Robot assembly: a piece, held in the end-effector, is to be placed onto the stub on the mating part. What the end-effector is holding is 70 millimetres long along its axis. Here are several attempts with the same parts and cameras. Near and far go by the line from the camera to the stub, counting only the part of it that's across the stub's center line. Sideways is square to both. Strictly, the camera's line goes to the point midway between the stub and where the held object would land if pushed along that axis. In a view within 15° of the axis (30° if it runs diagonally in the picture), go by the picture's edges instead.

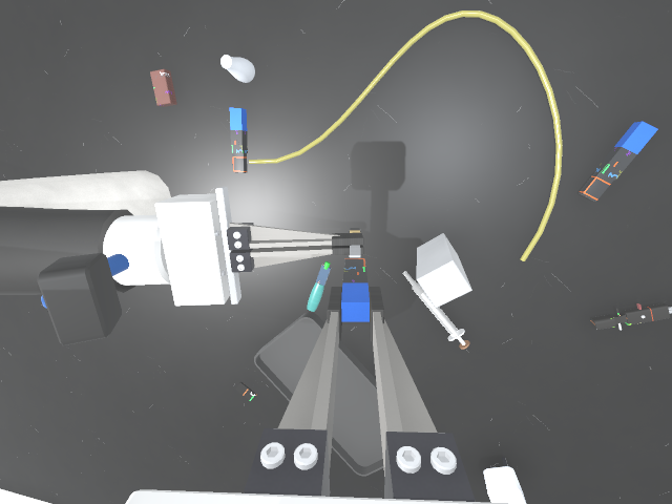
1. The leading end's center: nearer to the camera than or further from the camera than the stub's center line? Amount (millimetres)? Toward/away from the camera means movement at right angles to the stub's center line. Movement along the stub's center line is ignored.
0.0 mm

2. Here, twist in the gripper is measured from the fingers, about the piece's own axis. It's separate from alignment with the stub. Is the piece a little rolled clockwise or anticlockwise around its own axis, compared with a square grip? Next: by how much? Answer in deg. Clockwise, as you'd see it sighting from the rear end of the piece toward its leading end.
0°

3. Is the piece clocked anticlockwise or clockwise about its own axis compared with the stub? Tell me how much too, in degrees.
0°

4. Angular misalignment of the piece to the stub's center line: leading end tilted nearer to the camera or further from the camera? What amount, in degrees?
0°
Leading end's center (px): (355, 263)
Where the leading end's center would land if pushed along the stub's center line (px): (355, 256)

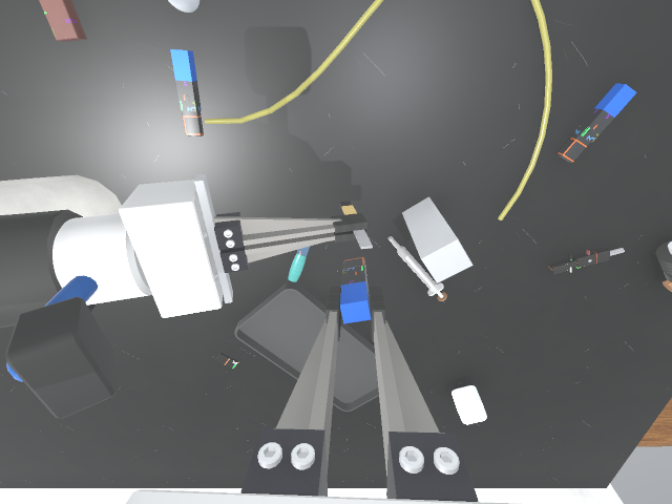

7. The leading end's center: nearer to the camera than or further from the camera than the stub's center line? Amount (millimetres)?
Further, 6.4 mm

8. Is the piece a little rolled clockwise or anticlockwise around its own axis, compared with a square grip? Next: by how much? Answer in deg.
Anticlockwise, 10°

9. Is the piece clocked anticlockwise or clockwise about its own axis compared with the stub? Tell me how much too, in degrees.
Anticlockwise, 10°

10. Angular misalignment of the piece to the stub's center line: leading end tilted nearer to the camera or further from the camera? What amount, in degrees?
Further, 17°
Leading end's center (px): (355, 263)
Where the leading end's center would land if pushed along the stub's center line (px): (354, 261)

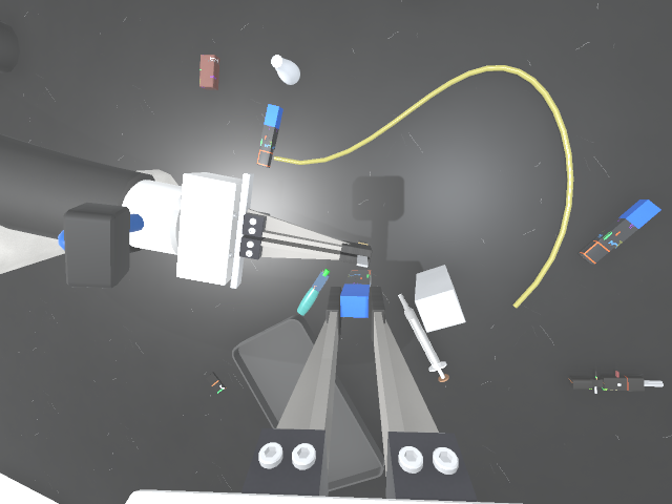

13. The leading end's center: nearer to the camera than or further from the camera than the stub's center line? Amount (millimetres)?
Further, 1.2 mm

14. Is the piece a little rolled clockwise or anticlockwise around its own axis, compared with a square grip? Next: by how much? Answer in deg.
0°

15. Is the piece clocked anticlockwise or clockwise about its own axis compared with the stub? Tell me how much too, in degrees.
Anticlockwise, 12°

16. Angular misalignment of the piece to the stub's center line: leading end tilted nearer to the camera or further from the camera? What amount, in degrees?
Further, 5°
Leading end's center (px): (361, 274)
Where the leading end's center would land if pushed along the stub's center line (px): (361, 267)

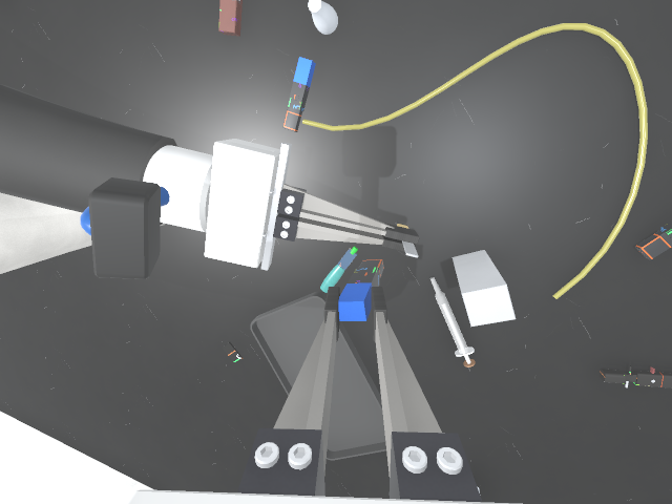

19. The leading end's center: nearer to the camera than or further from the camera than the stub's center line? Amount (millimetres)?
Further, 0.1 mm

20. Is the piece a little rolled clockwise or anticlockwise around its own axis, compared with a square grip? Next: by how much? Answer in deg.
Anticlockwise, 7°

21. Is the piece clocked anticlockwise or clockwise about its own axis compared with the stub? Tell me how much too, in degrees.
Anticlockwise, 23°

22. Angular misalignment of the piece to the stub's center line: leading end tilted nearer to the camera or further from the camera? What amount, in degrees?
Further, 5°
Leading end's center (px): (373, 264)
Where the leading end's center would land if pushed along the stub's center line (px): (373, 262)

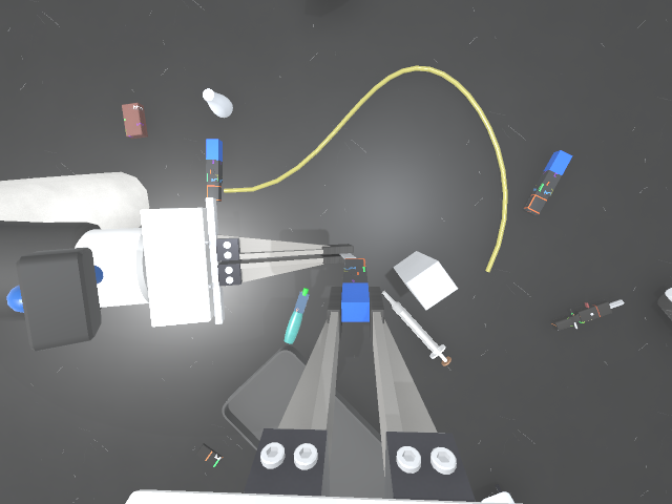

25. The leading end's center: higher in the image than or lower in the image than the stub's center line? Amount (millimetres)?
Lower, 0.1 mm

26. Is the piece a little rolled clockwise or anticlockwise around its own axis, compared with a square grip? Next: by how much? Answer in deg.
0°

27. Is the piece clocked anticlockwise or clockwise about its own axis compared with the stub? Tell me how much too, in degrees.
0°

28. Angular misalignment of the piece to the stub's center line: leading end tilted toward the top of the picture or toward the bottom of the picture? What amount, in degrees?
Up, 12°
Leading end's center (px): (355, 263)
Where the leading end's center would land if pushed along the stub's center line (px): (350, 259)

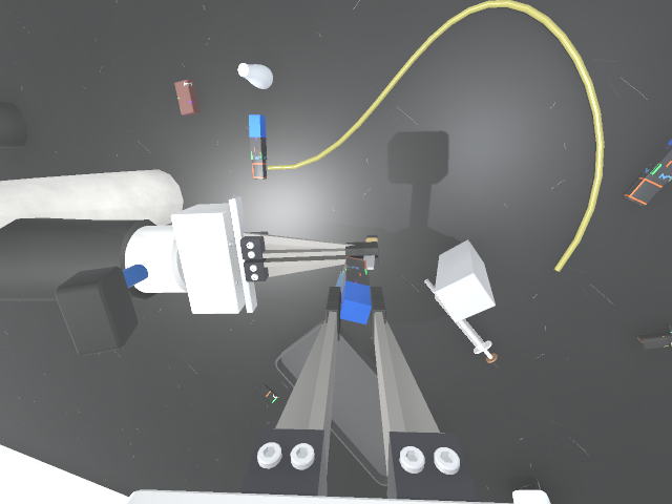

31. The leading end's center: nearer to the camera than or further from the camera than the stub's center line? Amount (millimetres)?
Nearer, 3.7 mm

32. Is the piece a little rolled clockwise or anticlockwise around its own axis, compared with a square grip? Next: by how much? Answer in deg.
Clockwise, 15°

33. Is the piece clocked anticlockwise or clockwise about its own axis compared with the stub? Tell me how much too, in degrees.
Clockwise, 16°

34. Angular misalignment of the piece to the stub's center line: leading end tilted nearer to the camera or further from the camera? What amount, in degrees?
Further, 2°
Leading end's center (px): (355, 263)
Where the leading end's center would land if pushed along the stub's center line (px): (355, 261)

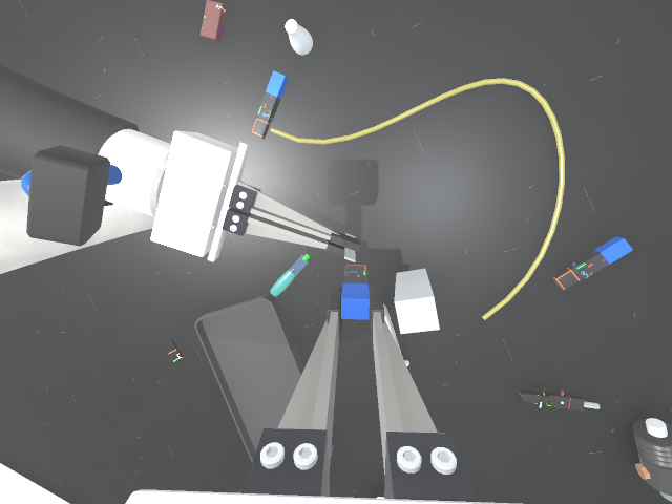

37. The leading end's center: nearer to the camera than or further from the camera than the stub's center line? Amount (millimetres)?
Further, 2.8 mm

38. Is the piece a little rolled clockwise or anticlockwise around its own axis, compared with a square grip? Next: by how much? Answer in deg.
0°

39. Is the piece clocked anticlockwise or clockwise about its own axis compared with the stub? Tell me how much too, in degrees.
Anticlockwise, 22°

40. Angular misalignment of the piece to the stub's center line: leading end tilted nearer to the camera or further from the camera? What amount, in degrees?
Further, 4°
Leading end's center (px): (356, 269)
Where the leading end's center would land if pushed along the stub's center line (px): (356, 263)

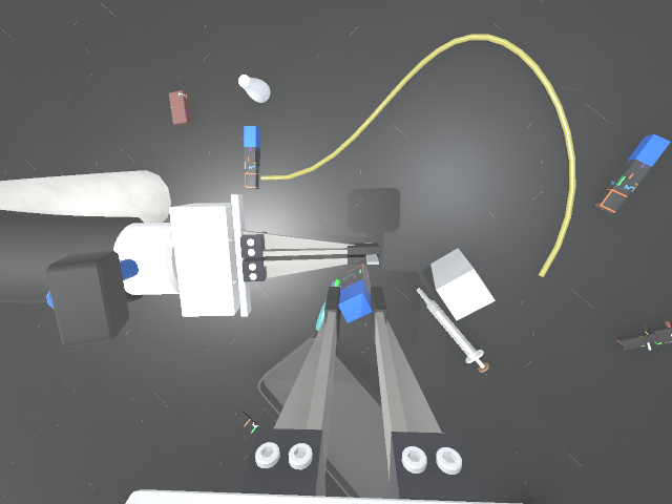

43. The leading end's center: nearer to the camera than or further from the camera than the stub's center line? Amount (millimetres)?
Further, 3.7 mm

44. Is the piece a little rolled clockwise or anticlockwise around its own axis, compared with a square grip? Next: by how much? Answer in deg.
Anticlockwise, 27°

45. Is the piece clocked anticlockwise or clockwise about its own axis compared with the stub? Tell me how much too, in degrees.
Anticlockwise, 27°

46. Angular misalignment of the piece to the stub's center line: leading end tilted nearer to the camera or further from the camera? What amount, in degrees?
Further, 1°
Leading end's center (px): (357, 272)
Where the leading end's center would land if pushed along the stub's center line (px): (357, 270)
